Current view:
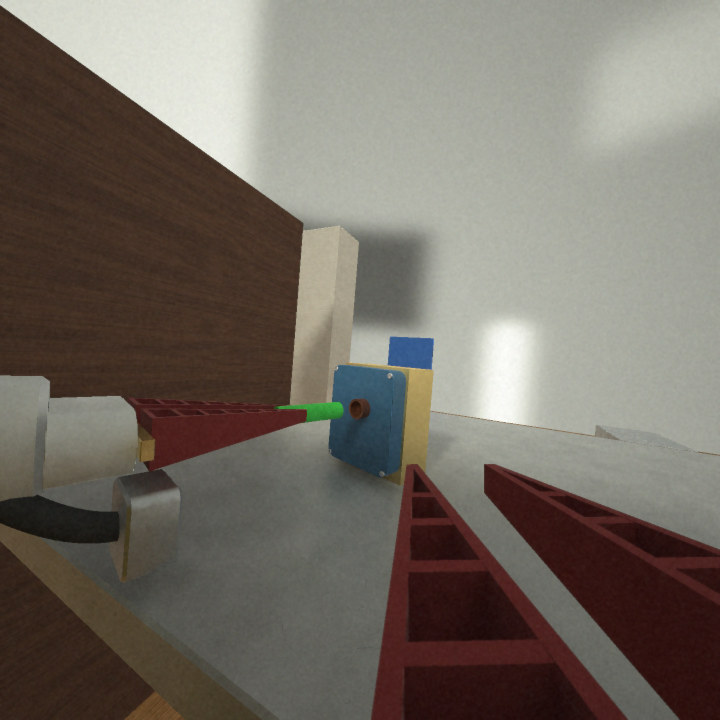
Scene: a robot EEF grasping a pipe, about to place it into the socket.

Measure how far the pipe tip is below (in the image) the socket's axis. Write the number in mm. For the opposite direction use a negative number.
-0.9
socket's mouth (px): (355, 409)
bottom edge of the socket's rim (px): (356, 417)
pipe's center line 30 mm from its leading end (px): (314, 412)
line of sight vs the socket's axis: 45 deg
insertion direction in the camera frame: [0.69, 0.05, 0.72]
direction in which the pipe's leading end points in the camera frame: [0.69, 0.05, 0.72]
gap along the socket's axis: 25.5 mm
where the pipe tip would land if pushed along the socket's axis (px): (355, 408)
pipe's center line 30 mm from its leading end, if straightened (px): (314, 412)
